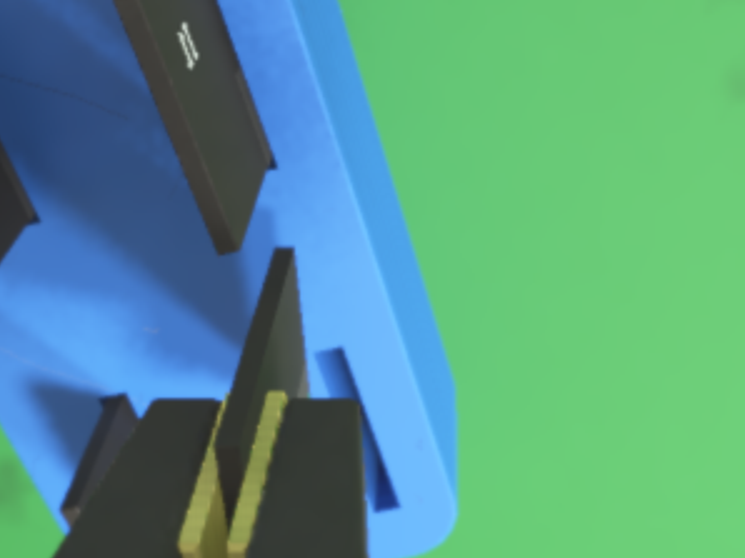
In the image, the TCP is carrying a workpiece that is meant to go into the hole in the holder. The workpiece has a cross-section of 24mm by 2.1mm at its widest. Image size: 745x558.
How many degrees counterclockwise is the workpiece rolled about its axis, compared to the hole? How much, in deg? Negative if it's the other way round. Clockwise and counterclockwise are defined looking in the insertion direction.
-13
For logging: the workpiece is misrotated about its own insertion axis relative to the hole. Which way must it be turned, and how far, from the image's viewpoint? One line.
counterclockwise 13 degrees
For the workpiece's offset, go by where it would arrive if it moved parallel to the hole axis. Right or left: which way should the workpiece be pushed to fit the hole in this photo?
It should be pushed to the right.
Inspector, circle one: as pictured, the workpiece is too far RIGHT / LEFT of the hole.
Left
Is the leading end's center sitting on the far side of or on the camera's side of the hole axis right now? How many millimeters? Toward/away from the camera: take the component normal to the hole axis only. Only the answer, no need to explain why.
Camera's side, 15.7 mm
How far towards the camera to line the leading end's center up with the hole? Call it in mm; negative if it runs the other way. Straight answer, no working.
-15.7
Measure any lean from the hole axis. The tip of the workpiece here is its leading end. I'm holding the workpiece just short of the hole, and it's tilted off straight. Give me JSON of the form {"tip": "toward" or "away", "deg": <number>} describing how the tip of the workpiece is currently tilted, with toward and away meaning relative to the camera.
{"tip": "toward", "deg": 2}
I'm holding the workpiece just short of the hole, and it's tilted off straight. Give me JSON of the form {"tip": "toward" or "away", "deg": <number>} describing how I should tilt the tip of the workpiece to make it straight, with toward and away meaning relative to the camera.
{"tip": "away", "deg": 2}
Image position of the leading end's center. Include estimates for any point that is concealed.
[295, 341]
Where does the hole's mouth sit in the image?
[359, 433]
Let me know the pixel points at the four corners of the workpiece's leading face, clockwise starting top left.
[274, 245], [295, 245], [314, 426], [296, 426]
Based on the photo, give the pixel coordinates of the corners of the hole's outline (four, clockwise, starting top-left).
[312, 352], [342, 346], [401, 508], [373, 513]
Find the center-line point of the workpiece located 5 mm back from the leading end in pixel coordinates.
[289, 368]
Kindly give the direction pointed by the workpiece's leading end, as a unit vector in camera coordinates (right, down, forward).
[0.00, -0.56, 0.83]
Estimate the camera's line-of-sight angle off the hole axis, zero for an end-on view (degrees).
38°
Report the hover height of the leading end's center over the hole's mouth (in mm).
5.4 mm
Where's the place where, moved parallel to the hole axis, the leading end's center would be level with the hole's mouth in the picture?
[301, 314]
